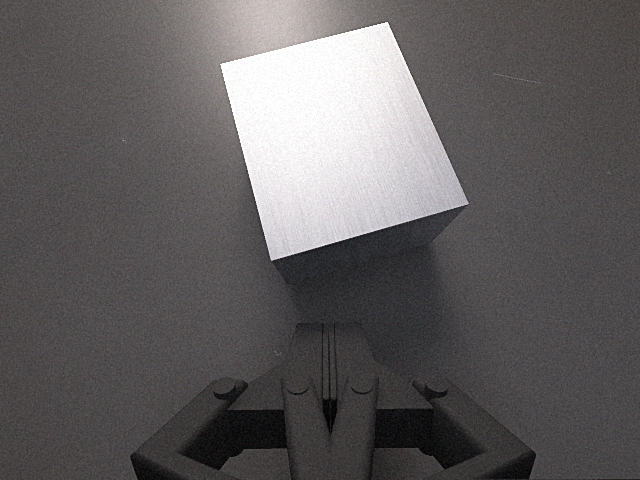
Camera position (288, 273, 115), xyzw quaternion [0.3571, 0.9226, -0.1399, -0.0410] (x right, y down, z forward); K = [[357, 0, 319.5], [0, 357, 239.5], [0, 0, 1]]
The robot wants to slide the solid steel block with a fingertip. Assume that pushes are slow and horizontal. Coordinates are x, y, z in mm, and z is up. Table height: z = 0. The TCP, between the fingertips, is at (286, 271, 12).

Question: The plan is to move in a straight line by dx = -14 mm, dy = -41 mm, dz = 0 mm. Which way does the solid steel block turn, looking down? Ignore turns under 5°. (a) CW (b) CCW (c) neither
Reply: a

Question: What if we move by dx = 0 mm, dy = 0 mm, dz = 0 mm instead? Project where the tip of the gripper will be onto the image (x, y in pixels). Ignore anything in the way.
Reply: (328, 339)
